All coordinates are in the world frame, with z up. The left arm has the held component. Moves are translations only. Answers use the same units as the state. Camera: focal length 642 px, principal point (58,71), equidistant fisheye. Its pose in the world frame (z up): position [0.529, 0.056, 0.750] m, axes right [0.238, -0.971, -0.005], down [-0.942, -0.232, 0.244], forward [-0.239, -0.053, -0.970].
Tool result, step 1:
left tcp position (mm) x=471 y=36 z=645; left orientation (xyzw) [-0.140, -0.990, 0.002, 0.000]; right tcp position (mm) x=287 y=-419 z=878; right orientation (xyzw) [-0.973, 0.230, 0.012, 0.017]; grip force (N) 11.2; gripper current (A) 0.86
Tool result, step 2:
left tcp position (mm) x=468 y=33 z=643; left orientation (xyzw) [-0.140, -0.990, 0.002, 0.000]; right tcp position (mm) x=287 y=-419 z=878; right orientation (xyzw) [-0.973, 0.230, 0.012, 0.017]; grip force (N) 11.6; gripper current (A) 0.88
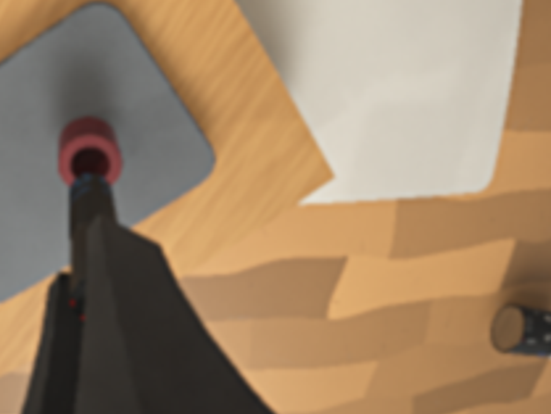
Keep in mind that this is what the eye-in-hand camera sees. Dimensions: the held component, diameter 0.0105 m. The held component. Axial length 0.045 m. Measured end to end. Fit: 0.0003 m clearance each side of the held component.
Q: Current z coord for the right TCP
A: 878 mm
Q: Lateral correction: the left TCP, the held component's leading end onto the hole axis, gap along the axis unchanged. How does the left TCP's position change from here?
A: x=-2 y=-1 z=0
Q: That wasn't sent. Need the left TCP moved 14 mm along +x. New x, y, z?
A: x=482 y=33 z=643
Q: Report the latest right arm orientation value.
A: [-0.973, 0.230, 0.012, 0.017]
